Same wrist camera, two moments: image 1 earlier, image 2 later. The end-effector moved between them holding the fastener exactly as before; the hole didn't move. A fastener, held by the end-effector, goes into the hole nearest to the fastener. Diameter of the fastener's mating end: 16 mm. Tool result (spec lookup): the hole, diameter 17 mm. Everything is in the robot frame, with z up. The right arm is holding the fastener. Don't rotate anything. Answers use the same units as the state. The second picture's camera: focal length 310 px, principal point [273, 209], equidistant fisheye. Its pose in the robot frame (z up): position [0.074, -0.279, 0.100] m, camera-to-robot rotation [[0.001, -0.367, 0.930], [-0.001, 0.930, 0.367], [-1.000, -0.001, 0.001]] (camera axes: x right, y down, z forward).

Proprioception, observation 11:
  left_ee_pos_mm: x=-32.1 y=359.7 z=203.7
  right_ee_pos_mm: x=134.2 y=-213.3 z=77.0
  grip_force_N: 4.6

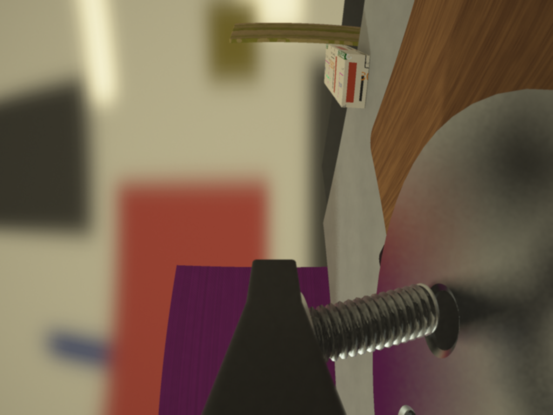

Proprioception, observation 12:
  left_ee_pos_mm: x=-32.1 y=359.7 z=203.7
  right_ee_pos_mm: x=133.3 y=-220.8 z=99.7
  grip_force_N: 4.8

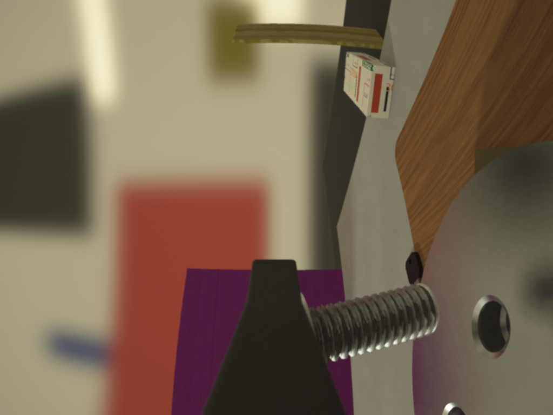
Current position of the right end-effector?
x=133.3 y=-220.8 z=99.7

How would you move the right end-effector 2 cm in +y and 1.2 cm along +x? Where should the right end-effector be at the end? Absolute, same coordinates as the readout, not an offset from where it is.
x=145.3 y=-200.8 z=99.7
